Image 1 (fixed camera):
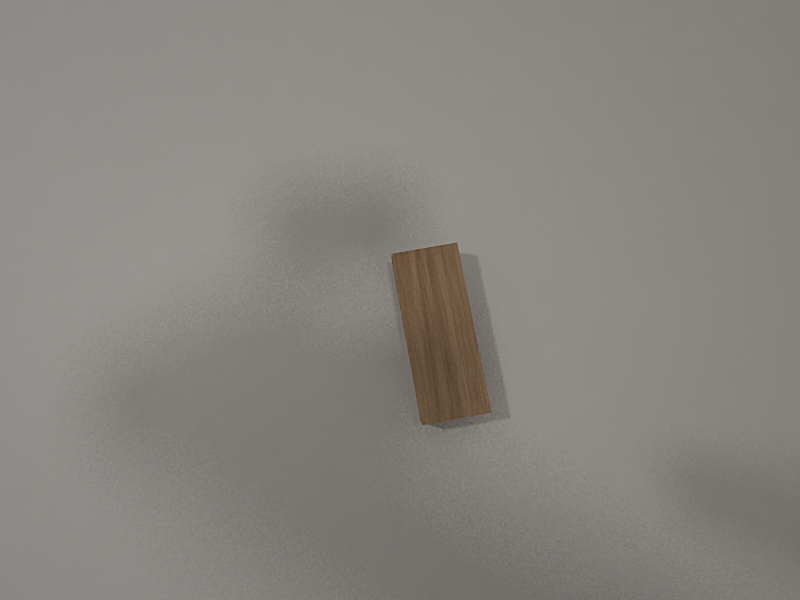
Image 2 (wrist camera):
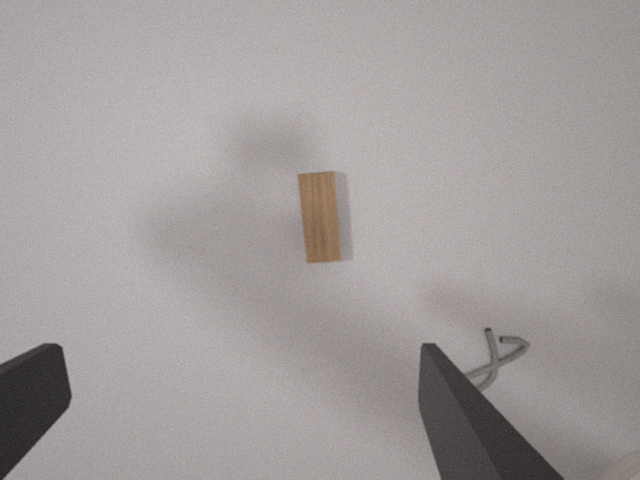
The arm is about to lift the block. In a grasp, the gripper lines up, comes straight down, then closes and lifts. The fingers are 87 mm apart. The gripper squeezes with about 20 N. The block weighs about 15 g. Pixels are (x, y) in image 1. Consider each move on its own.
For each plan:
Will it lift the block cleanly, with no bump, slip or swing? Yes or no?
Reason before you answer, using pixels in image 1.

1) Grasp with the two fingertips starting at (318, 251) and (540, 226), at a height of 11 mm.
Way in: clear.
The fingers overlap it by 4 mm from their tips.
Width at the pads: 25 mm
Once gripped, the pads press on it head-on.
Weight: about 15 g
Center of mass: (438, 333), 31 mm horizontally from the middle of where it's gripped
The pads can hold that.
Answer: Yes

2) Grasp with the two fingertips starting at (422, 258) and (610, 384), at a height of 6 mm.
Way in: a finger hits the block at (407, 264).
Answer: No

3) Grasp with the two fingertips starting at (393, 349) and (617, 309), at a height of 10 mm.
Way in: clear.
The fingers overlap it by 5 mm from their tips.
Width at the pads: 25 mm
Once gripped, the pads press on it head-on.
Weight: about 15 g
Center of mass: (438, 333), 3 mm horizontally from the middle of where it's gripped
The pads can hold that.
Answer: Yes
